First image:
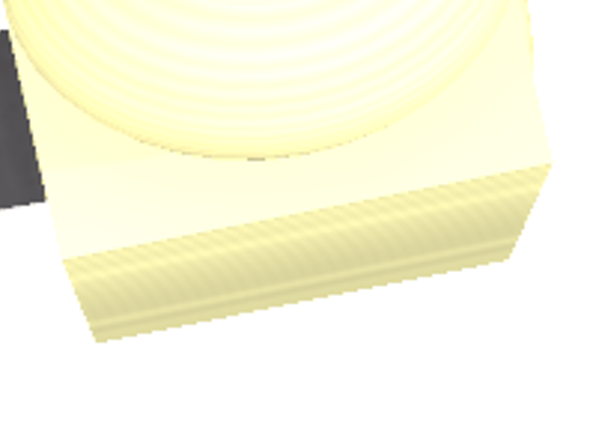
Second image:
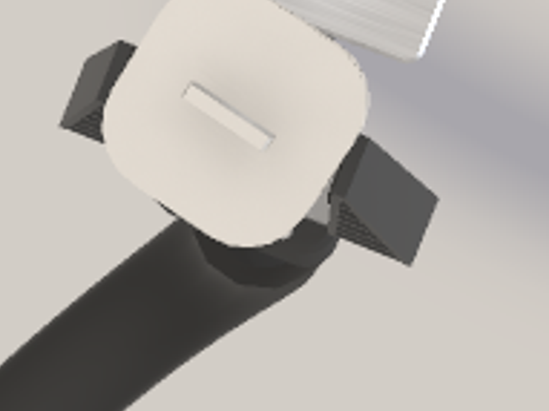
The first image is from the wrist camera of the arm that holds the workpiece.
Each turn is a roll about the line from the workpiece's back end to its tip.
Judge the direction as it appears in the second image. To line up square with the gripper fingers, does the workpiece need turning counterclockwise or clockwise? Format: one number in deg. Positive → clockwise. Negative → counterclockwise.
-12
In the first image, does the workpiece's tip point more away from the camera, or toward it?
away
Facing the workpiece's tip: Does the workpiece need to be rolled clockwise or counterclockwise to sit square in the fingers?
counterclockwise
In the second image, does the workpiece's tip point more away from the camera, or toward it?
toward
